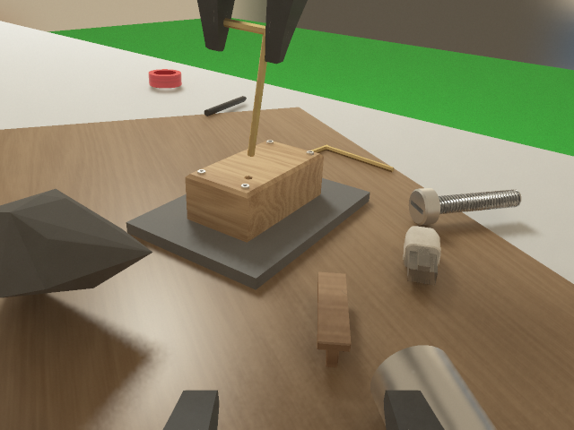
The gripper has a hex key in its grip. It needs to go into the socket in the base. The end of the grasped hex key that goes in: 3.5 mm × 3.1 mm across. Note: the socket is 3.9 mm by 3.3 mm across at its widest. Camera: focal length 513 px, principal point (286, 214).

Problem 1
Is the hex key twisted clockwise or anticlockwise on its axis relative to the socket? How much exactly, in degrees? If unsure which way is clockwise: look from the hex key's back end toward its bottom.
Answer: Hard to tell from this view: somewhere between 10° clockwise and 51° anticlockwise. A closer look or another angle would help.
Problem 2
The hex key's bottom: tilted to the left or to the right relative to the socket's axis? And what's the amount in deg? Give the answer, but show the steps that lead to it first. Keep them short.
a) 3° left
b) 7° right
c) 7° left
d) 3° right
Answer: Bottom at (250, 155)
30 mm back along its center line: (259, 91)
If it were straight, that would be at (251, 91)
The difference has a component of 7.8 px to the right
At about 2.29 px/mm, that's 7.8 / 2.29 = 3.4 mm
Its back end leans asin(3.4 / 30) = 7° that way, so its bottom points to the left
So: c
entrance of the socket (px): (248, 177)
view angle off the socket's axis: 67°
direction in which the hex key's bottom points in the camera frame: [-0.15, 0.89, 0.42]
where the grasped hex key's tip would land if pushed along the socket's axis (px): (250, 176)
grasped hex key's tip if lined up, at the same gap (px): (248, 157)
